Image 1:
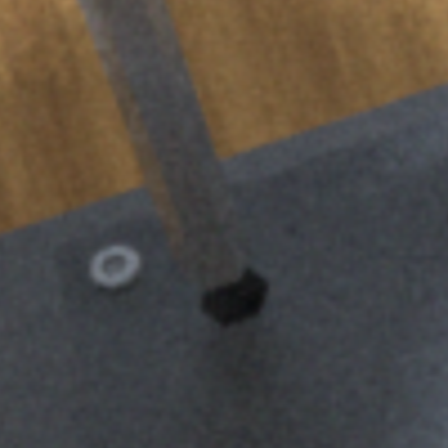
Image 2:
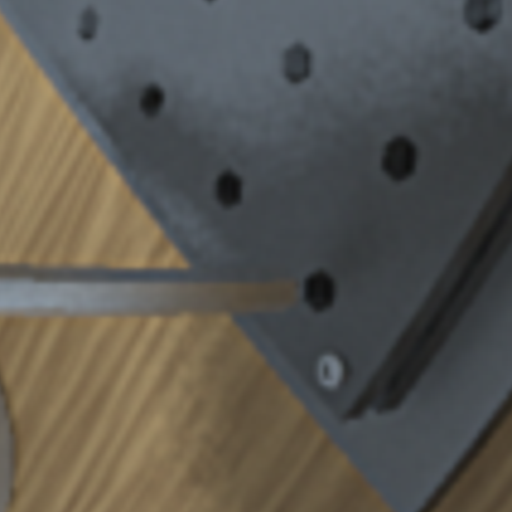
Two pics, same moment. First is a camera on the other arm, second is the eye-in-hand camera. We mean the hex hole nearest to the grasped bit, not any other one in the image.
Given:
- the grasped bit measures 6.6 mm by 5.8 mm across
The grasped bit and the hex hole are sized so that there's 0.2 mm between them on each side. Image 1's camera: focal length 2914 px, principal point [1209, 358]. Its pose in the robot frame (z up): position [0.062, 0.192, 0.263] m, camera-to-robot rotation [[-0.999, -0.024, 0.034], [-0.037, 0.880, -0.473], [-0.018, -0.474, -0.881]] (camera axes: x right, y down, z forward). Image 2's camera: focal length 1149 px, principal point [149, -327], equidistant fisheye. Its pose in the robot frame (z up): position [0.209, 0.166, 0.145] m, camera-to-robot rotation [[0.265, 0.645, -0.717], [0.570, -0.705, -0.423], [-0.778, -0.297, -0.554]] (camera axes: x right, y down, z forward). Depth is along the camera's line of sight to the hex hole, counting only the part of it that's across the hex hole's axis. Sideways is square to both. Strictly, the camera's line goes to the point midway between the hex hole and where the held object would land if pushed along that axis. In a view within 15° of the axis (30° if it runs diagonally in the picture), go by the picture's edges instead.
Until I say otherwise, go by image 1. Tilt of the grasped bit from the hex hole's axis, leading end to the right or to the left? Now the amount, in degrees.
8° left
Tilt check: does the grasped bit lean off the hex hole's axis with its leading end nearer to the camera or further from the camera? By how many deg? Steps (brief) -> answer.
Leading end at [216, 265]
30 mm back along its center line: [142, 57]
If it were straight, that would be at [104, 90]
The difference has a component of 14.0 px further from the camera
At about 9.28 px/mm, that's 14.0 / 9.28 = 1.5 mm
Its back end leans asin(1.5 / 30) = 3° that way, so its leading end points nearer to the camera
Answer: 3° nearer
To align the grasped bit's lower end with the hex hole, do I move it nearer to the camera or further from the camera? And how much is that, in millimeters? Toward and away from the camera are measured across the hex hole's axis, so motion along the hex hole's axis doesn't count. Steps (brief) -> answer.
Image 1: leading end at [216, 265], hex hole at [234, 295]
Image 2: leading end at [287, 288], hex hole at [319, 291]
Let g be the gap along the axis, d the offset away from image 1's camera, and s the offset to the right in image 1
s ≈ 0.1 mm
In image 1 it looks 3.3 mm out along the axis: 0.57 g + 0.82 d = 3.3
In image 2 it looks -0.7 mm across the axis (down is positive): 0.86 d - 0.52 s = -0.7
Solving: g = 6.9 mm, d = -0.8 mm
Answer: 0.8 mm further
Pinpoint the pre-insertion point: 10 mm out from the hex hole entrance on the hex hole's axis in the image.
[201, 243]
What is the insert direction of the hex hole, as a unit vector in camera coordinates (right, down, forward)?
[0.02, 0.47, 0.88]
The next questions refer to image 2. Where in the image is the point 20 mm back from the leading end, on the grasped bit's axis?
[164, 291]
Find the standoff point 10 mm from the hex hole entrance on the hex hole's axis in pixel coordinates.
[270, 295]
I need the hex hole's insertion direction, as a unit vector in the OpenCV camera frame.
[0.78, 0.30, 0.55]
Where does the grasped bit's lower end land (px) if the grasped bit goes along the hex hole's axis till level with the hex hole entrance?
[320, 286]
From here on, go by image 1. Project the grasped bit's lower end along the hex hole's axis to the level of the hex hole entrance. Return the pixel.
[238, 301]
